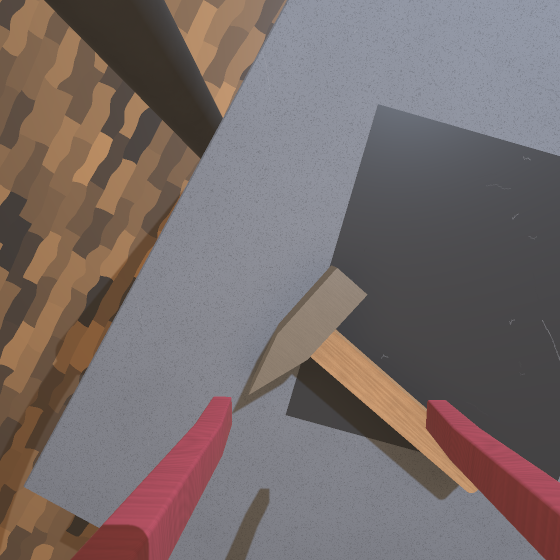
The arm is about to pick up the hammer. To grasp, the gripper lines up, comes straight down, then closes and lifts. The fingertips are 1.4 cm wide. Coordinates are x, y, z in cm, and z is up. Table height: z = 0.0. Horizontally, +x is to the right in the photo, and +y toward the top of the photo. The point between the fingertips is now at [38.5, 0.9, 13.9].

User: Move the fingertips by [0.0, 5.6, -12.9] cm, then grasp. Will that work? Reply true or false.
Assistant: false
